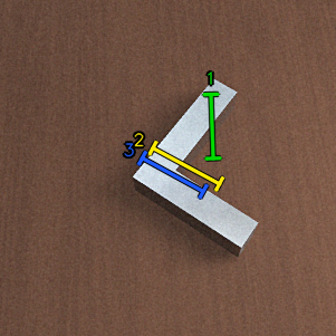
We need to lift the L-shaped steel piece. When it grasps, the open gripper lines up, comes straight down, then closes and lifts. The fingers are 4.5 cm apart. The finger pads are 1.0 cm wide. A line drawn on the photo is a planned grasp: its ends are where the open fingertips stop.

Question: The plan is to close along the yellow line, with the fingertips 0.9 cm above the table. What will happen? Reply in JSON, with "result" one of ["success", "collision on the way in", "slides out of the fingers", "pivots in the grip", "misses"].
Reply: {"result": "success"}
